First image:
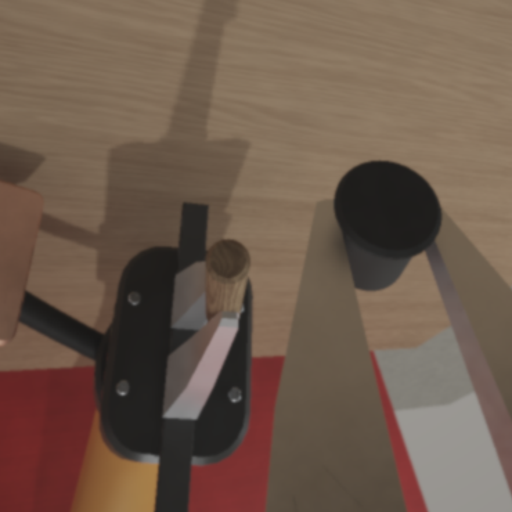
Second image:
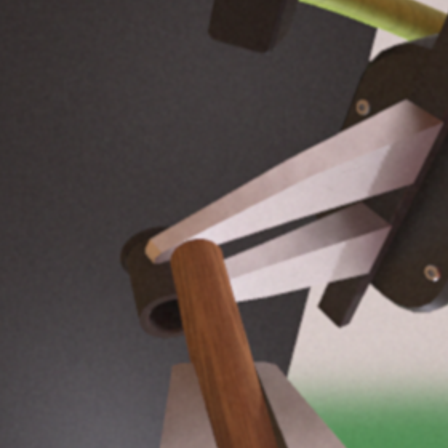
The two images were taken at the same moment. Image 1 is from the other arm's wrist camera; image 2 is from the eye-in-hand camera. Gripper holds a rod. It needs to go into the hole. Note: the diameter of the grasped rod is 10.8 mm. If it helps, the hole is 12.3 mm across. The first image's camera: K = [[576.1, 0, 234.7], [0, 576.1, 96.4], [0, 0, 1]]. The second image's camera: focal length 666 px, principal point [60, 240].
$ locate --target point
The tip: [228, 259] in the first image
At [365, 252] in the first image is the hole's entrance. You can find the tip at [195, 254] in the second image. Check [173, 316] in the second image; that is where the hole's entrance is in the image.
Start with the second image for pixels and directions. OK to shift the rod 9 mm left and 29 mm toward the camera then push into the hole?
Not yet. That move goes the wrong way. Swing the rod's rear end 3° right and 4° away from the camera, pivoting on its tip. Shift the rod 9 mm left and 29 mm away from the camera. Then guide it straight in.

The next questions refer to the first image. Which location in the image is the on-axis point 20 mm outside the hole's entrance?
[351, 283]

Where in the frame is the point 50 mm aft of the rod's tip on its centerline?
[223, 307]

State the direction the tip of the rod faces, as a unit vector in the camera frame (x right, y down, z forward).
[0.04, -0.53, -0.84]

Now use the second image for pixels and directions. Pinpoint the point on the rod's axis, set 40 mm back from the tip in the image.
[234, 414]

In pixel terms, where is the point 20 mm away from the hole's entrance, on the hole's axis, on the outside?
[190, 383]

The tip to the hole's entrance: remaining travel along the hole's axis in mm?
8 mm

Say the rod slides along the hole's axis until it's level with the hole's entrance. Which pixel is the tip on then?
[186, 227]

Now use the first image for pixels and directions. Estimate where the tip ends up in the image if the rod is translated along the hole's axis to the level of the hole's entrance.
[227, 245]
